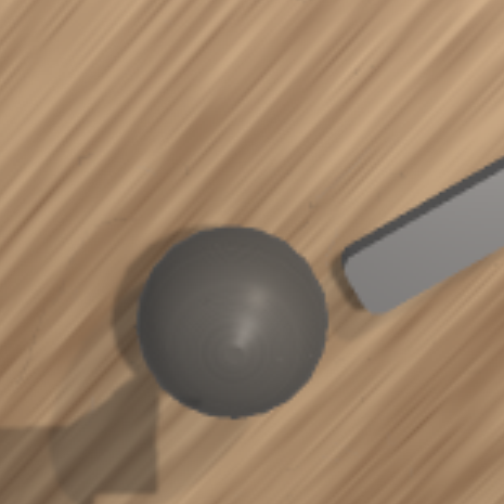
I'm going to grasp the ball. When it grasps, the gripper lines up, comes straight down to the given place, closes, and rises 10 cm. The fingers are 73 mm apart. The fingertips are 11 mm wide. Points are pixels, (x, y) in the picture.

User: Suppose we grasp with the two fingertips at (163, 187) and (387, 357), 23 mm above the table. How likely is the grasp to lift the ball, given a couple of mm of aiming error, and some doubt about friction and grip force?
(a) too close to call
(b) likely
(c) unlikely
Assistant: a
